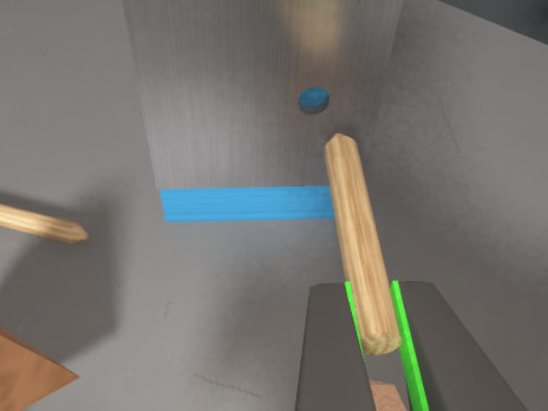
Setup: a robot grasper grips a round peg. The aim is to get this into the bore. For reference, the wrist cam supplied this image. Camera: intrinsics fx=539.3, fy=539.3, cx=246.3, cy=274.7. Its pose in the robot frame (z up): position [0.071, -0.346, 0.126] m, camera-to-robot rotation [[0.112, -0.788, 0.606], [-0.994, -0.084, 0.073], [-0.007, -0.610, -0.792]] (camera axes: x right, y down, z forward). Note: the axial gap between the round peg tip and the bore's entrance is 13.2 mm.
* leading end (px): (338, 137)
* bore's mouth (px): (313, 101)
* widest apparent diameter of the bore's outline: 33 px
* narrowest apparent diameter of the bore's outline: 27 px
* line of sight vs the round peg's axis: 39°
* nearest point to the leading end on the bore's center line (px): (320, 139)
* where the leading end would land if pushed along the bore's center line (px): (330, 99)
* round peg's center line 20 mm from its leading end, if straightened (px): (351, 206)

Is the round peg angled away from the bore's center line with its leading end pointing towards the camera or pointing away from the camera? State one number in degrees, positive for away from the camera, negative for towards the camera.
0

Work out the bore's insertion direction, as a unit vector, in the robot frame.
[0.99, 0.13, 0.00]

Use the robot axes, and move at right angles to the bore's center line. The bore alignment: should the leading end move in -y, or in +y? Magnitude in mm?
3.6 mm +y

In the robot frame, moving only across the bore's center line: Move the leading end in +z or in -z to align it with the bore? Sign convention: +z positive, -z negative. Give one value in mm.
-0.5
